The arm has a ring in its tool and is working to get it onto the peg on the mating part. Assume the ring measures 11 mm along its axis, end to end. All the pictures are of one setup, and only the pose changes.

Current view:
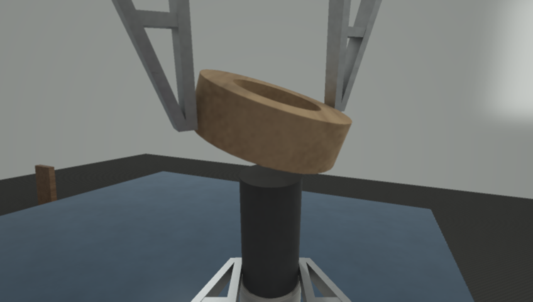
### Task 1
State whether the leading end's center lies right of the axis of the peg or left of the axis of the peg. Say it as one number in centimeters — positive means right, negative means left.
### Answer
-0.20
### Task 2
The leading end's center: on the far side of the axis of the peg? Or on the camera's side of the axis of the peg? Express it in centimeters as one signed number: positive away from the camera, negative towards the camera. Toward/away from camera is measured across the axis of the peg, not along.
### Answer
-0.58
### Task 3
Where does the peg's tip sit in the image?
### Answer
[270, 174]
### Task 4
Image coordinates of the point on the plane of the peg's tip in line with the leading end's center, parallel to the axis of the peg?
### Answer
[263, 182]

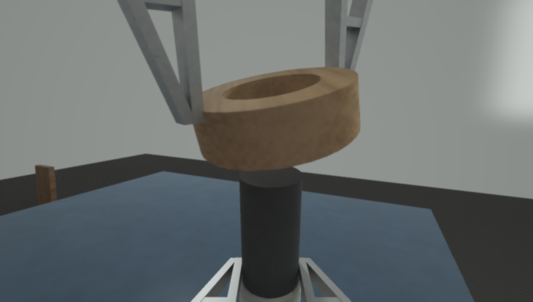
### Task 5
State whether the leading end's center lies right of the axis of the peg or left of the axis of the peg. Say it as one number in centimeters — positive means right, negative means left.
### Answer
0.19
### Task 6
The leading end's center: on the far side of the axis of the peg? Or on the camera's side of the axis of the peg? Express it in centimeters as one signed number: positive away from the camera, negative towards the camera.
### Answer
-0.93
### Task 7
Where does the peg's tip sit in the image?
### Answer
[270, 174]
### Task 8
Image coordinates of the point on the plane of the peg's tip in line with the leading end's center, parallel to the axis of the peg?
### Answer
[277, 188]

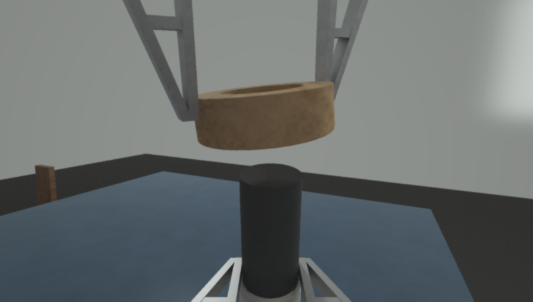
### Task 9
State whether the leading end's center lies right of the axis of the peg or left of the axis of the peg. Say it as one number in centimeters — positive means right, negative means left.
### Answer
-0.13
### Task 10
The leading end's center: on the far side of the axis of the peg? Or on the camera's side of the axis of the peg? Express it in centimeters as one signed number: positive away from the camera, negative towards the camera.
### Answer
0.14
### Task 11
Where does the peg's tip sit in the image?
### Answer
[270, 174]
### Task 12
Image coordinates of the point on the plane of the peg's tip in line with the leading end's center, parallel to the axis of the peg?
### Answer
[266, 172]

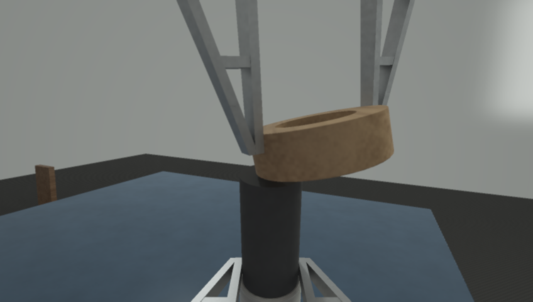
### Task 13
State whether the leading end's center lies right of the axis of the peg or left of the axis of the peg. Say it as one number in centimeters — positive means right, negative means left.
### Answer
1.40
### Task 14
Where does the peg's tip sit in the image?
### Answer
[270, 174]
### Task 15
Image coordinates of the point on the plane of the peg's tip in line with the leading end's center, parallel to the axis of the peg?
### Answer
[320, 174]

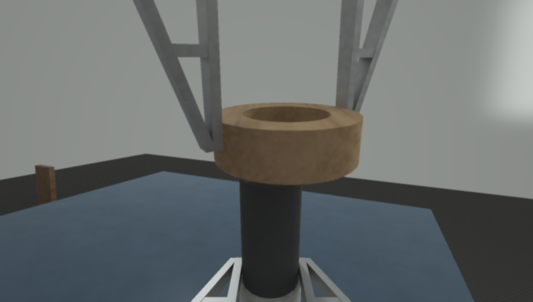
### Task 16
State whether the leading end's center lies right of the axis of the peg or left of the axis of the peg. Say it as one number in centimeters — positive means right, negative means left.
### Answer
0.39
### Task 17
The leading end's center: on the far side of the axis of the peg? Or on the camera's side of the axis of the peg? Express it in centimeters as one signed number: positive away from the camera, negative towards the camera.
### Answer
-0.36
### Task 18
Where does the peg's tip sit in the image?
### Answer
[270, 174]
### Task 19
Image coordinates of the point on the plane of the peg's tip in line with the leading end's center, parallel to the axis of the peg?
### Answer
[284, 179]

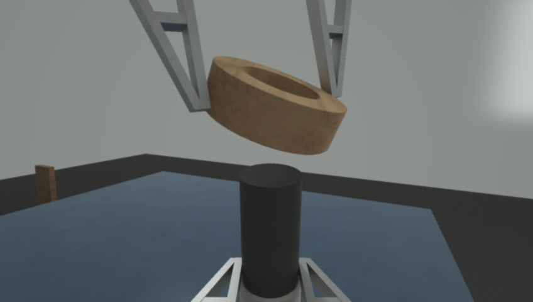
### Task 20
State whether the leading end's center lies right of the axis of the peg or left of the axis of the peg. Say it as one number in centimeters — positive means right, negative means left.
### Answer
-0.11
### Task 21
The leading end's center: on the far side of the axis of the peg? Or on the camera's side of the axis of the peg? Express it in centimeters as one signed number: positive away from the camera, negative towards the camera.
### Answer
0.35
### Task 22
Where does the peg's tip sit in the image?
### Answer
[270, 174]
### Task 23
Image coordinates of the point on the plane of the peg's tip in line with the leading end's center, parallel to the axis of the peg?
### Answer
[267, 169]
